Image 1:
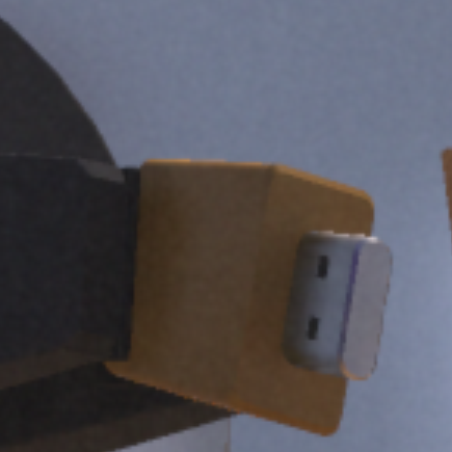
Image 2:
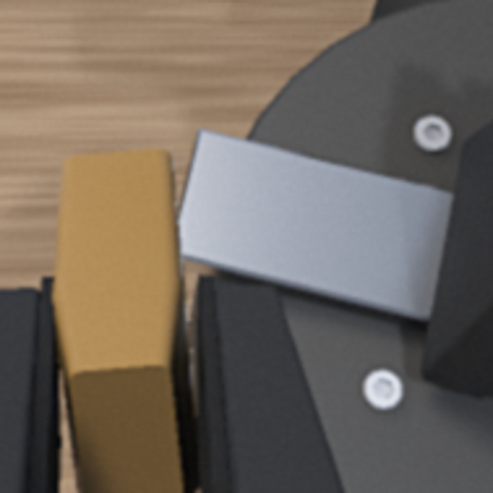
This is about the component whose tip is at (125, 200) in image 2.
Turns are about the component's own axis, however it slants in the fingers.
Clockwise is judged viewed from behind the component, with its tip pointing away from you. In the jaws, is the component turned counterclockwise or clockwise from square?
Counterclockwise

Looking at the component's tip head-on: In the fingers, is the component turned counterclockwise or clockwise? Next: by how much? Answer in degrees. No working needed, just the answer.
Clockwise, 5°

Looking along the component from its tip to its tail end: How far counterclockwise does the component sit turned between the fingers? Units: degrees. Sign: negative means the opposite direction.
-5
